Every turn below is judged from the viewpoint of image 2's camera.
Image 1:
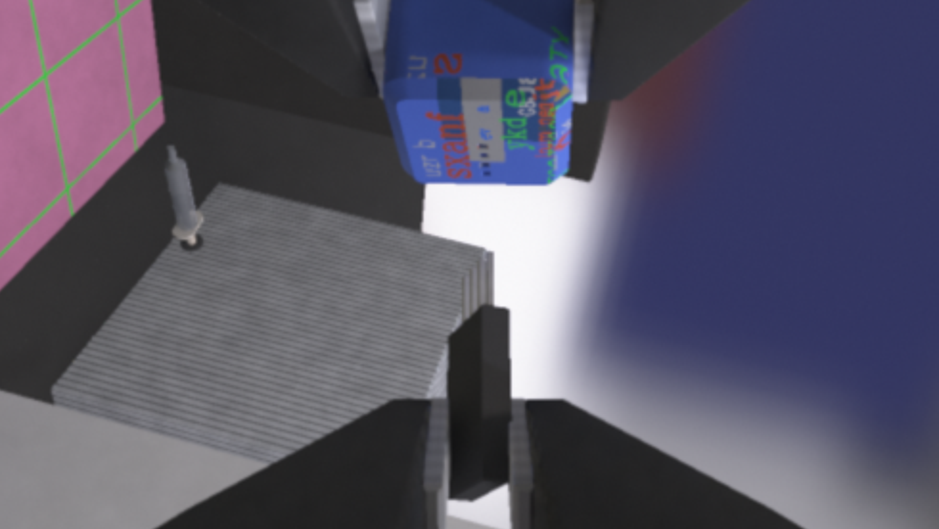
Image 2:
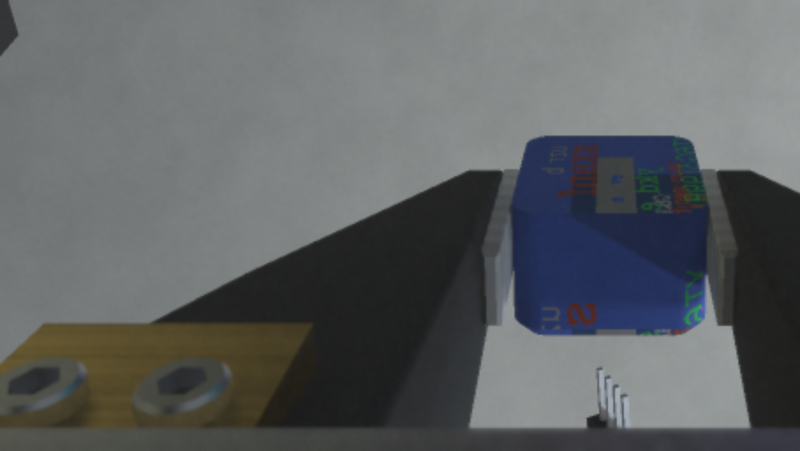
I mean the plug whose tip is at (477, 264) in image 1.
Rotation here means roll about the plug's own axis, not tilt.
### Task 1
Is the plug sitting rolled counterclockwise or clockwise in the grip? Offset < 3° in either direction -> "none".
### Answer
counterclockwise
